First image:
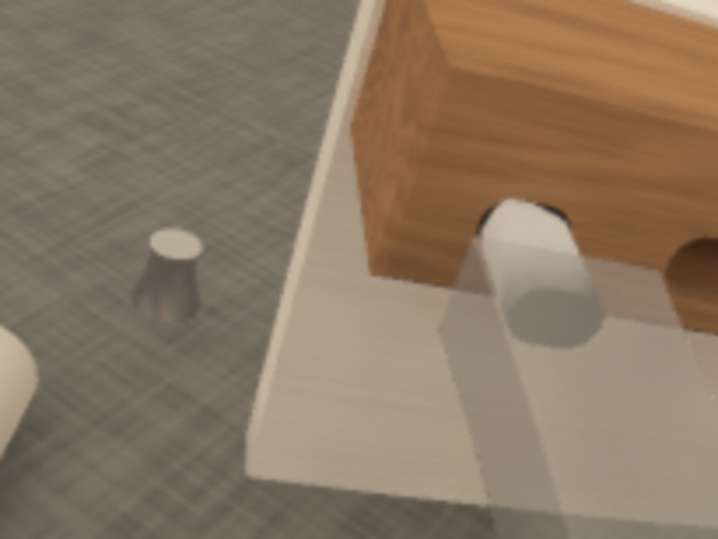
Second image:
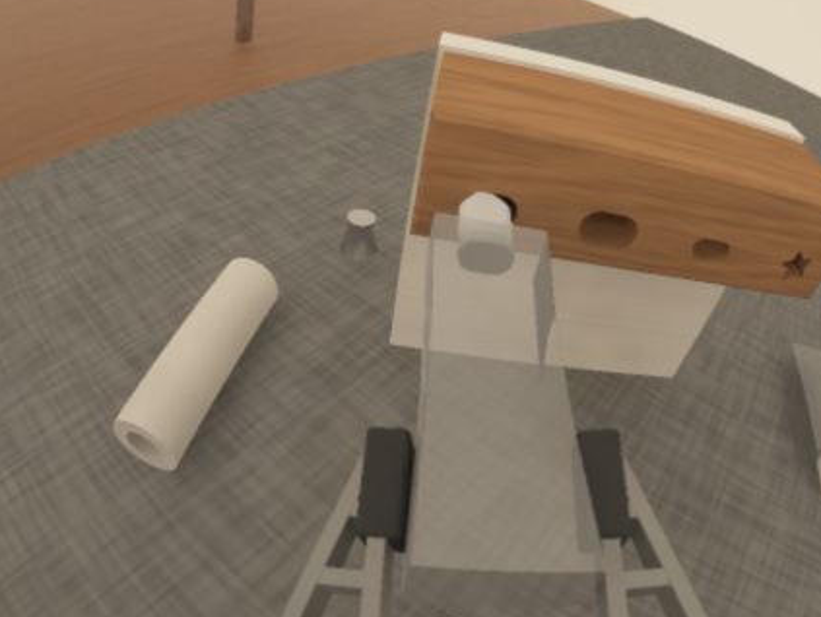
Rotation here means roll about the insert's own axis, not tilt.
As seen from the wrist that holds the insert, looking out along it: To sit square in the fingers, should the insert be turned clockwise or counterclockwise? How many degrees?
12° counterclockwise
